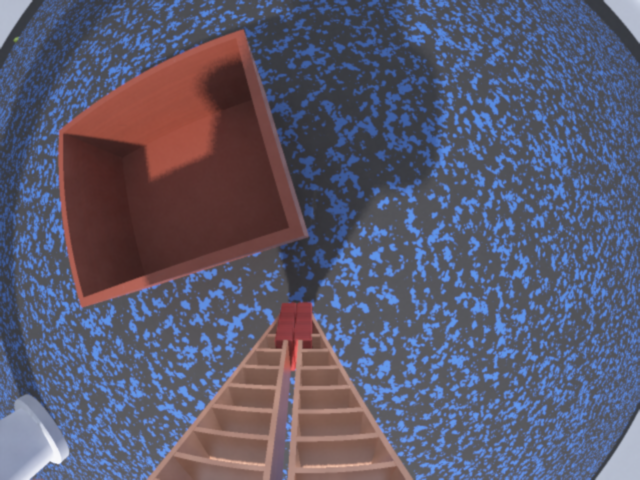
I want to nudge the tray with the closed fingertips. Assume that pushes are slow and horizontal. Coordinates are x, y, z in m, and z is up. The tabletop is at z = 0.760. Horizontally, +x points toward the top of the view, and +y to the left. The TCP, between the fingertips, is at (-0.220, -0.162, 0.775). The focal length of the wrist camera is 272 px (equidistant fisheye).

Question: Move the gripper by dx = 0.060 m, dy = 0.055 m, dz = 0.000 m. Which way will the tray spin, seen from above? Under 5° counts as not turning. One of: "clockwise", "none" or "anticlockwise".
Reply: none

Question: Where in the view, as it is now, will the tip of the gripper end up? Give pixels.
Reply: (194, 201)

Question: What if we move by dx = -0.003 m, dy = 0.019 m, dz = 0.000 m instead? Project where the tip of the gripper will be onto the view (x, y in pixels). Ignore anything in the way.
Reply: (260, 322)
